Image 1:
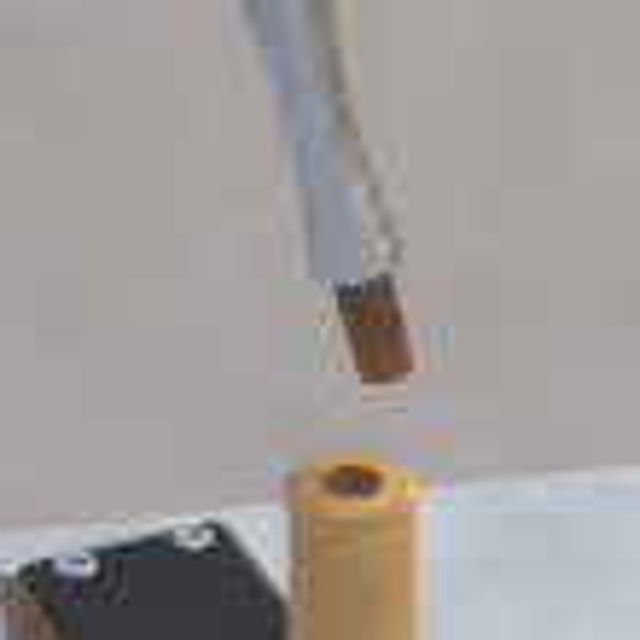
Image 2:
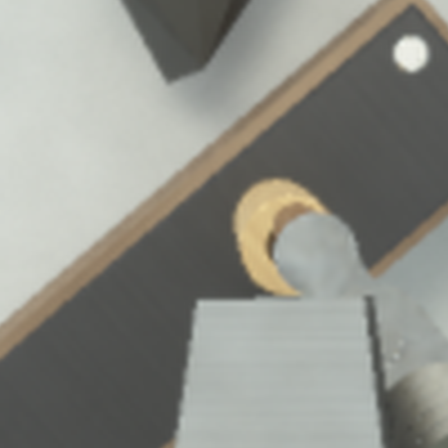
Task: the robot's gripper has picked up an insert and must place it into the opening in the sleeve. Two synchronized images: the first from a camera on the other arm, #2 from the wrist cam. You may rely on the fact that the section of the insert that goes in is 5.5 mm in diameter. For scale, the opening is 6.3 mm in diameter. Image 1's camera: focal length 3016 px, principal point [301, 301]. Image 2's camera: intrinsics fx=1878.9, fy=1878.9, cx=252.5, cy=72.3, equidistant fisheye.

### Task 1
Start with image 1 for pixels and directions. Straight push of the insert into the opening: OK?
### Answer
No. Swing the insert's back end 13° to the right and 4° away from the viewer, pivoting on its tip. Move the insert 0.34 cm to the left and 0.08 cm away from the viewer. Then slide it straight in.
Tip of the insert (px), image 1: [385, 369]
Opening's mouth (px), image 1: [350, 481]
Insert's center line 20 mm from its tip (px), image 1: [336, 185]
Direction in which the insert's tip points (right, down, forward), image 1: [0.24, 0.84, 0.50]
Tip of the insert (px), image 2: [295, 224]
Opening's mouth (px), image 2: [291, 246]
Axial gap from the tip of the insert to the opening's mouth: 1.25 cm
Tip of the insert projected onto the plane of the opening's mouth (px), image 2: [290, 217]
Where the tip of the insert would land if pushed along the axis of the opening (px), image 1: [386, 485]
